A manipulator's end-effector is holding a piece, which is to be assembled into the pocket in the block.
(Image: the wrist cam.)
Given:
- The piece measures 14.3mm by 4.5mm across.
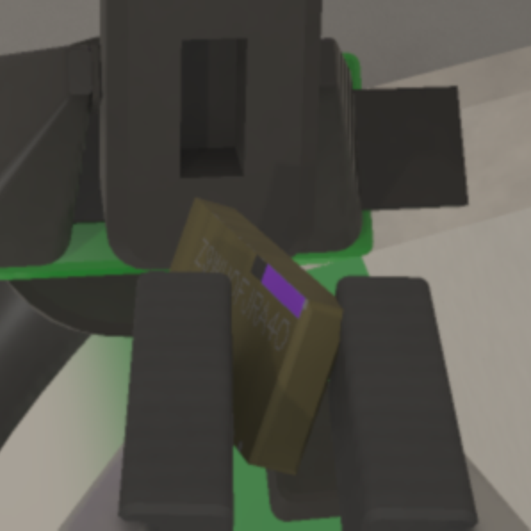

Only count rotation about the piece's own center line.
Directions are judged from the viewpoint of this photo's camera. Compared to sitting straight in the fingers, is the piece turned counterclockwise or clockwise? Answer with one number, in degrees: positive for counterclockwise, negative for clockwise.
-19.0
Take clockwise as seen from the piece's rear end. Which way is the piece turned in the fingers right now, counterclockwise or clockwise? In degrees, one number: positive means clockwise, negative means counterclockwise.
19.0
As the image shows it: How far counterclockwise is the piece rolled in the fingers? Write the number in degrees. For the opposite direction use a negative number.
-19.0
